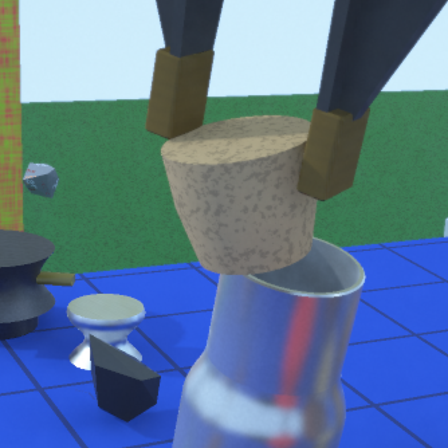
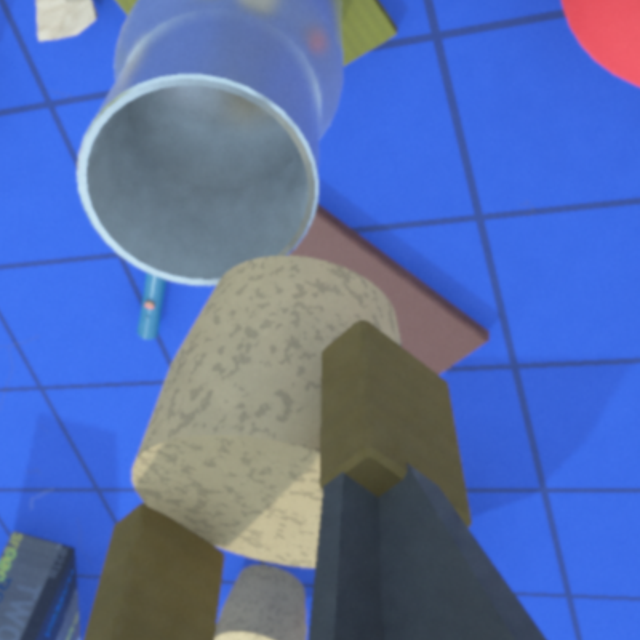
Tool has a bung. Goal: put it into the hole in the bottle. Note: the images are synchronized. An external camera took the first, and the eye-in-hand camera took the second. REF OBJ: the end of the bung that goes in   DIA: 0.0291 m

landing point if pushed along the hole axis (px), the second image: [305, 274]
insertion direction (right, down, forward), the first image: [-0.19, 0.86, 0.47]
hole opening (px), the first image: [295, 261]

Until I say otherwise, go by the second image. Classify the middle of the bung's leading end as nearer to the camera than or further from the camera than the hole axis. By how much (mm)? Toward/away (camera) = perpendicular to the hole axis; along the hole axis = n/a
11.0 mm further
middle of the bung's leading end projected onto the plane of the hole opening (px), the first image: [248, 286]
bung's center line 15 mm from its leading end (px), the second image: [285, 425]
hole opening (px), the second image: [196, 187]
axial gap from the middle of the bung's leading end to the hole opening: 8.1 mm
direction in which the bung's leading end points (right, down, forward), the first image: [0.13, 0.89, 0.43]
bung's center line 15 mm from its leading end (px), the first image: [244, 183]

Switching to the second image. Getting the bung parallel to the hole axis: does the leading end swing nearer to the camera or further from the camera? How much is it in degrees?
18 deg further

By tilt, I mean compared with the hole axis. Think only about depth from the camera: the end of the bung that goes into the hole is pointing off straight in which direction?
Toward the camera

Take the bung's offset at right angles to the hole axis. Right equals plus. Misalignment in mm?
16.2 mm

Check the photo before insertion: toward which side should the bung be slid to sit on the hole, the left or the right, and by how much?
The left, 16.2 mm
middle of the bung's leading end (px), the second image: [303, 313]
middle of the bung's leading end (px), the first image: [255, 252]
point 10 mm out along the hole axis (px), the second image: [184, 230]

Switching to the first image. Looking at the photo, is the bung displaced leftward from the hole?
Yes

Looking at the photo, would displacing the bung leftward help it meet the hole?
No
